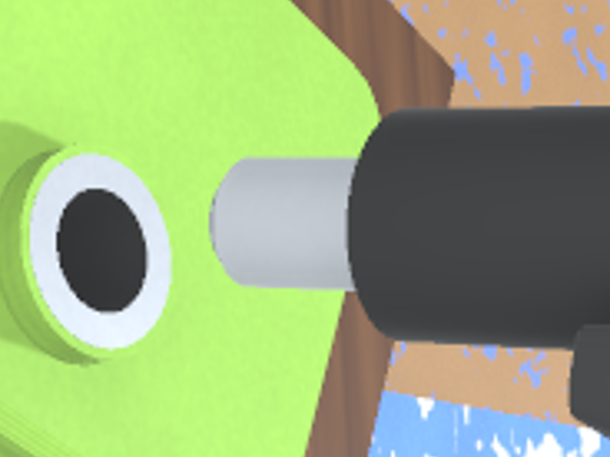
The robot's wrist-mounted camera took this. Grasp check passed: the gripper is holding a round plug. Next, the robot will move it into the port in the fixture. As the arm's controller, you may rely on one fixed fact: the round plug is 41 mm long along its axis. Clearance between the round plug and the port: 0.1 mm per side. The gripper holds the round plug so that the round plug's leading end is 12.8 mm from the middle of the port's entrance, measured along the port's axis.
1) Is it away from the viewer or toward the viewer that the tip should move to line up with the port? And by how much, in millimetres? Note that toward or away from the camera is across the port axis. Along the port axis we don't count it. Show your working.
Tip at (236, 221), port at (102, 250)
Gap along the axis ≈ 12.8 mm
Pushed straight in, it lands at (102, 251)
Its miss has a component of 0.9 px toward the viewer
Scale that way ≈ 9.62 px/mm
Offset = 0.9 / 9.62 = 0.1 mm
Answer: 0.1 mm away

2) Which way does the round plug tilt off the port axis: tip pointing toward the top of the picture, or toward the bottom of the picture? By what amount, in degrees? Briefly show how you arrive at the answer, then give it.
Tip at (236, 221)
20 mm back along its center line: (488, 226)
If it were straight, that would be at (472, 168)
The difference has a component of 60.2 px toward the bottom of the picture
At about 15.43 px/mm, that's 60.2 / 15.43 = 3.9 mm
Its rear end leans asin(3.9 / 20) = 11° that way, so its tip points toward the top of the picture
Answer: 11 deg up

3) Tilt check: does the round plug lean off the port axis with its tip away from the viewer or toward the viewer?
toward
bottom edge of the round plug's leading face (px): (238, 266)
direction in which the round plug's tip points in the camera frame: [-0.89, 0.01, 0.46]
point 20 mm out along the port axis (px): (317, 202)
